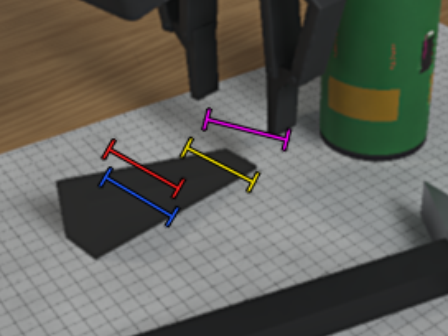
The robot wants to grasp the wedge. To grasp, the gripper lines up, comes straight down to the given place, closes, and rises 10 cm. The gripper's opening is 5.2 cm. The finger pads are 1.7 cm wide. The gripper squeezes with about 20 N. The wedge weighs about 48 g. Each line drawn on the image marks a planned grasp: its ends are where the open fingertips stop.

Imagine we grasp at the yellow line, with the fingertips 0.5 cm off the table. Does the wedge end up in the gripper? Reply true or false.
true
